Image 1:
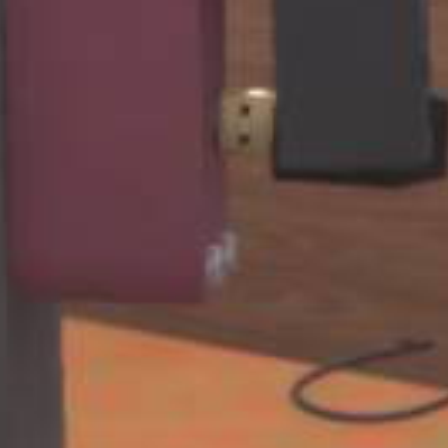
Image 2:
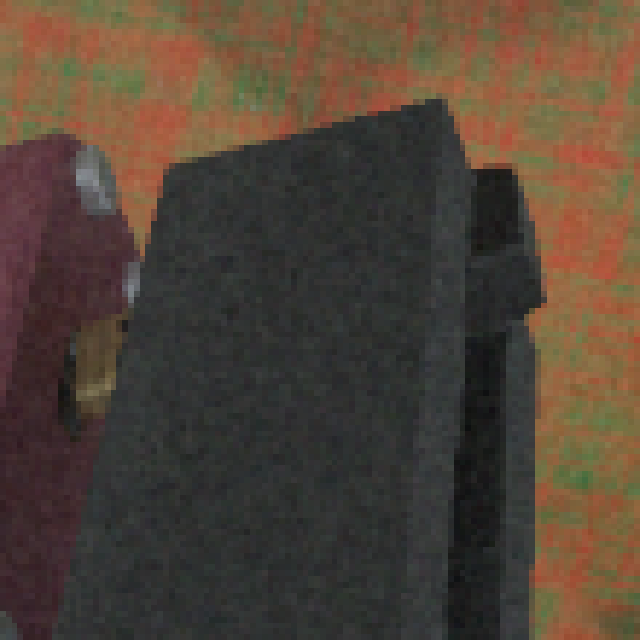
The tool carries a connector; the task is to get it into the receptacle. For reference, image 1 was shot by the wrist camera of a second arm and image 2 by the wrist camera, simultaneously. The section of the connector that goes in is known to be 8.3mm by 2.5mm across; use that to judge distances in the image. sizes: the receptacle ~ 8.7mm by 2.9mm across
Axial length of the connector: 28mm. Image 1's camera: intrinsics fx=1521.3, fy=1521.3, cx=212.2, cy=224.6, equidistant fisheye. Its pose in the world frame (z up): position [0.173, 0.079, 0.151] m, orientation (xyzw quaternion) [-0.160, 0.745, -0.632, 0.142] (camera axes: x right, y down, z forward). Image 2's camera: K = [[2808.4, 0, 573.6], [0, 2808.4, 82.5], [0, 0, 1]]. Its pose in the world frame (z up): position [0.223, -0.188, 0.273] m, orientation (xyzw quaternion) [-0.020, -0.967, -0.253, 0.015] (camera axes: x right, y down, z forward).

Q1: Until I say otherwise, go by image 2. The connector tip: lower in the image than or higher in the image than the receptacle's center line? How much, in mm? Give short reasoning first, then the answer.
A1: Leading end at (81, 373), receptacle at (74, 384)
Gap along the axis ≈ 0.4 mm
Pushed straight in, it lands at (75, 374)
Its miss has a component of 9.9 px up in the image
Scale that way ≈ 16.68 px/mm
Offset = 9.9 / 16.68 = 0.6 mm
Answer: 0.6 mm higher
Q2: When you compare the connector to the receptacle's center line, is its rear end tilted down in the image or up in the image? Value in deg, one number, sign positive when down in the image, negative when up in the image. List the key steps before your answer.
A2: Leading end at (81, 373)
20 mm back along its center line: (396, 274)
If it were straight, that would be at (397, 288)
The difference has a component of 13.7 px up in the image
At about 16.81 px/mm, that's 13.7 / 16.81 = 0.8 mm
Its rear end leans asin(0.8 / 20) = 2° that way, so its leading end points down in the image
Answer: -2
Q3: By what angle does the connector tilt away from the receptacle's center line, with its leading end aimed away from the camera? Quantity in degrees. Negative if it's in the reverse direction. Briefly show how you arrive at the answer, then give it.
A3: Leading end at (81, 373)
20 mm back along its center line: (396, 274)
If it were straight, that would be at (397, 288)
The difference has a component of 2.5 px away from the camera
At about 3.08 px/mm, that's 2.5 / 3.08 = 0.8 mm
Its rear end leans asin(0.8 / 20) = 2° that way, so its leading end points toward the camera
Answer: -2
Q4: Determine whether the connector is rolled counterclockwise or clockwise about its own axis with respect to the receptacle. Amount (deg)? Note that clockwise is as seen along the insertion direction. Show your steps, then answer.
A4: Across its leading end, its midline runs from (73, 356) to (88, 389)
Matched to the receptacle, that would run from (73, 356) to (88, 389)
So it's rolled about 0°
Answer: 0°
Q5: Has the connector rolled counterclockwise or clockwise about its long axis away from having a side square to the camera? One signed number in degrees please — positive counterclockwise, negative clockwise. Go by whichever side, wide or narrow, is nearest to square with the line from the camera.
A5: 31
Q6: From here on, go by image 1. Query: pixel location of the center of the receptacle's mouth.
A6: (216, 116)
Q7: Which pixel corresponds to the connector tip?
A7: (219, 122)
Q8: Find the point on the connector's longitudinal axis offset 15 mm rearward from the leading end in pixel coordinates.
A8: (340, 130)
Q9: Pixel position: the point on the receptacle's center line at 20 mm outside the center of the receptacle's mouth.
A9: (378, 117)
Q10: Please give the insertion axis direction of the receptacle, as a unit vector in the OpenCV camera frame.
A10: [-0.98, -0.02, 0.18]
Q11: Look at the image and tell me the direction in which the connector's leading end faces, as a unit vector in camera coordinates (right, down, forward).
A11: [-0.99, -0.07, 0.15]
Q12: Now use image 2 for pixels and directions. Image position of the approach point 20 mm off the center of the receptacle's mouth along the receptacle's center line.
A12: (392, 300)
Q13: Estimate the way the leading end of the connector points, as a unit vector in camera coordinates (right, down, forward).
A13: [-0.95, 0.30, 0.06]
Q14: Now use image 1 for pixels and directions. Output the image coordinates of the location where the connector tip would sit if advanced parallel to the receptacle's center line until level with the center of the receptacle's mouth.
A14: (216, 122)
